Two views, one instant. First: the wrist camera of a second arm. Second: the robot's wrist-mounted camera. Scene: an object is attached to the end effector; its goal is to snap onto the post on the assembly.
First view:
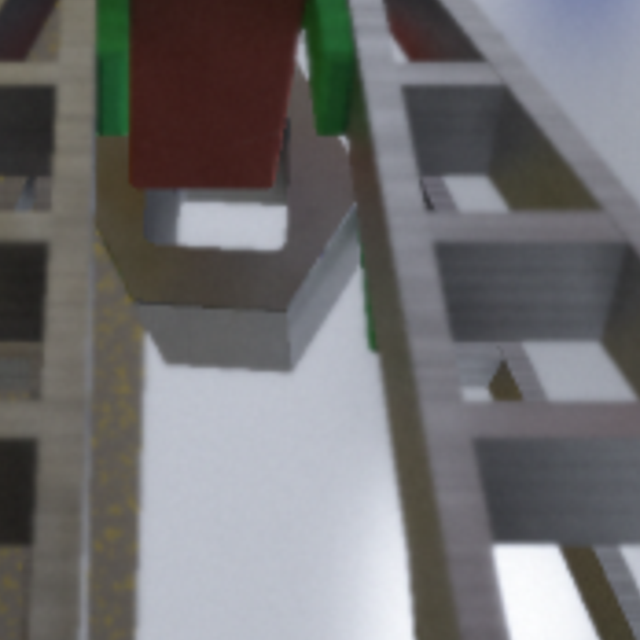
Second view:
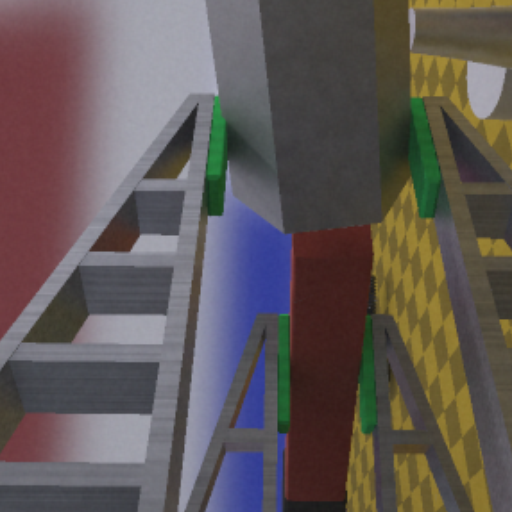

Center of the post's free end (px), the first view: (200,123)
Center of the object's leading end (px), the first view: (217,177)
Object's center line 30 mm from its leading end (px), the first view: (231,248)
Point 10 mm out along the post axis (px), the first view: (196,172)
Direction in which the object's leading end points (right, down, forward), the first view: [-0.10, -0.37, -0.92]
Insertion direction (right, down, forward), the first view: [0.00, -0.53, -0.85]
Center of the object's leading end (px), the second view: (322,186)
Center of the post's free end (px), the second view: (331,229)
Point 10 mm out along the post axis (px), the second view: (335,183)
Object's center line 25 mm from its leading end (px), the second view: (310,34)
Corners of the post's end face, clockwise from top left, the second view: (292,202), (367,203), (374,258), (293,257)
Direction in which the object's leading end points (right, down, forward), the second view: [0.09, 0.88, 0.46]
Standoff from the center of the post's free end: 10 mm
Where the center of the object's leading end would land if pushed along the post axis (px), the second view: (320,231)
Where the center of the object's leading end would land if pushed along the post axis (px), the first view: (222,129)
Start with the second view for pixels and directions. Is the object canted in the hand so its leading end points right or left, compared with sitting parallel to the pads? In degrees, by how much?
Right, 6°
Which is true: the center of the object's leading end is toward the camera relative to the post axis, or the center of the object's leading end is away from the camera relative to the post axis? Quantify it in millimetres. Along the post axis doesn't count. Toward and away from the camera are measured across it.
Toward, 1 mm
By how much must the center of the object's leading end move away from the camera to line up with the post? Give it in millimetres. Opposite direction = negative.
1
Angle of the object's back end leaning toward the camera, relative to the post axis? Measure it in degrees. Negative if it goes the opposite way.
-10
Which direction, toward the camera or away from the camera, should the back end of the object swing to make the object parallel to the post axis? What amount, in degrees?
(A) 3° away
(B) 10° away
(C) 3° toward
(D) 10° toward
D
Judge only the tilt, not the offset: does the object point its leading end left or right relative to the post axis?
Right
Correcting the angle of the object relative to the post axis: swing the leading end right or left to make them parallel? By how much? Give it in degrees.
Left, 7°
